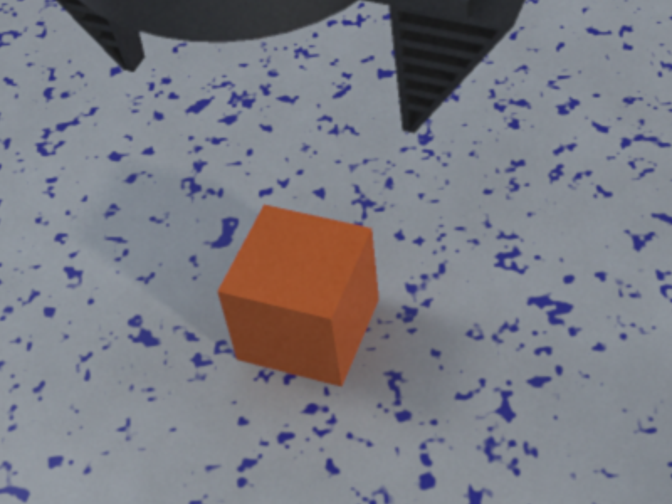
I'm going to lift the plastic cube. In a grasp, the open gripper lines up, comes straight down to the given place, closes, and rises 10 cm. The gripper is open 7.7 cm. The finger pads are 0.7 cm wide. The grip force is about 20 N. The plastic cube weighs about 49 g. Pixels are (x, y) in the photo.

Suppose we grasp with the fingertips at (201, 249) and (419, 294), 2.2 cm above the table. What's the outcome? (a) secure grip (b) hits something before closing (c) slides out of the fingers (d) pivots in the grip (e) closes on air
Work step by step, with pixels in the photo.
Way in: clear.
The fingers overlap it by 1.6 cm from their tips.
Width at the pads: 3.7 cm
Once gripped, the pads press on it head-on.
Weight: about 49 g
Center of mass: (302, 295), 0.8 cm horizontally from the middle of where it's gripped
The pads can hold that.
Answer: a
